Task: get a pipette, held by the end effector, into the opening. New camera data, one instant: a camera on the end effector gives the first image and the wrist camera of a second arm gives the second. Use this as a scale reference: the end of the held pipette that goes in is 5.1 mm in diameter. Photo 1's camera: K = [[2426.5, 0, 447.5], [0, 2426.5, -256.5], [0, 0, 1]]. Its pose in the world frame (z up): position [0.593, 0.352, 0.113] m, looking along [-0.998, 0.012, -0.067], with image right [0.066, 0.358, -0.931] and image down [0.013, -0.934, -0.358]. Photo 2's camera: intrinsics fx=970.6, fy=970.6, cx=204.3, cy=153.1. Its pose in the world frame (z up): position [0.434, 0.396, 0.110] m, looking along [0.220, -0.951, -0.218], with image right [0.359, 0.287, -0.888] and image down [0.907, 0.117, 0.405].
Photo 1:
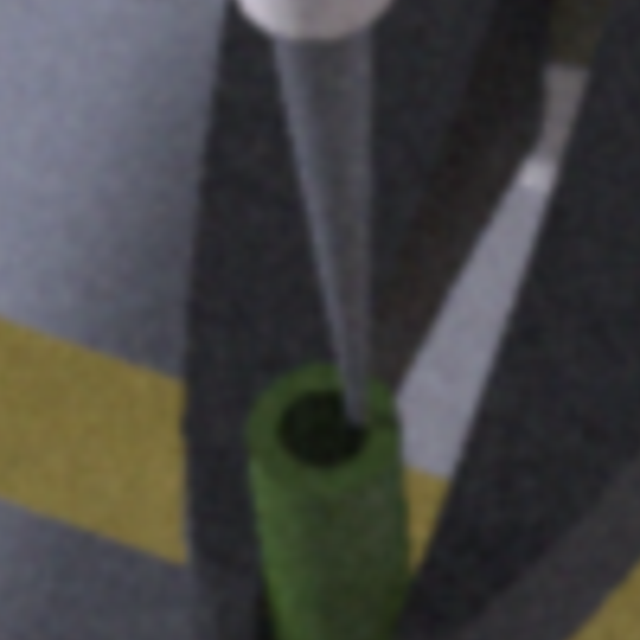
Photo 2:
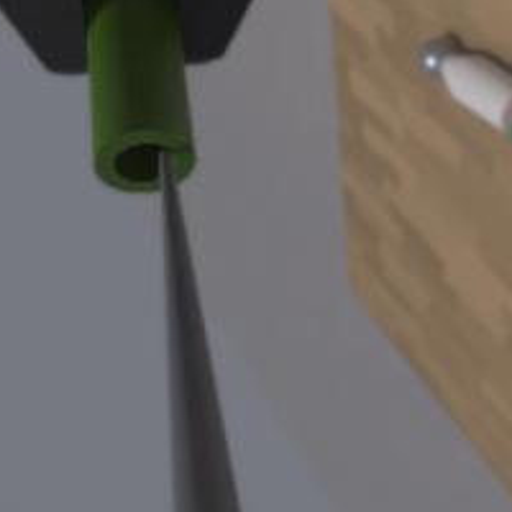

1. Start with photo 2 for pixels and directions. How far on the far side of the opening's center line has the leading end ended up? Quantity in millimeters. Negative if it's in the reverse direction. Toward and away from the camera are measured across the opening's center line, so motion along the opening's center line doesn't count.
-1.1
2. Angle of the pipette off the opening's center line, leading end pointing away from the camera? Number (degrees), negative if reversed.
-1
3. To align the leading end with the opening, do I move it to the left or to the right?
left
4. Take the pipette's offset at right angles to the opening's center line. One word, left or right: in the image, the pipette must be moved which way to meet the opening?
left
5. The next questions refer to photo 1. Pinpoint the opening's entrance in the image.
[324, 428]
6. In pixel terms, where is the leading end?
[359, 417]
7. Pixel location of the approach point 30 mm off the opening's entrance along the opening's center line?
[283, 74]
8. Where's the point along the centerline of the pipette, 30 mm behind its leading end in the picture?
[325, 68]
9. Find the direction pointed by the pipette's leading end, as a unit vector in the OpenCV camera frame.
[0.03, 0.77, 0.64]
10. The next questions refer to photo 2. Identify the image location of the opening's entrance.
[145, 163]
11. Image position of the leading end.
[165, 154]
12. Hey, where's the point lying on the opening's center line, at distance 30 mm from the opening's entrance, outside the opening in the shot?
[176, 508]
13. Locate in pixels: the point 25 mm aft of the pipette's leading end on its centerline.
[197, 432]
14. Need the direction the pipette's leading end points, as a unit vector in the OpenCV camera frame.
[-0.12, -0.79, 0.60]
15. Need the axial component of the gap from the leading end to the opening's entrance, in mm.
0.1 mm
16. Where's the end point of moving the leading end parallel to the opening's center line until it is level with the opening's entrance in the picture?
[165, 153]
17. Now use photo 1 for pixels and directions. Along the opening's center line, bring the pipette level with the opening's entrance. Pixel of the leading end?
[359, 418]
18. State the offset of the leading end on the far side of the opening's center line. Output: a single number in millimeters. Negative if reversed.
0.4
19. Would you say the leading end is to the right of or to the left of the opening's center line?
right
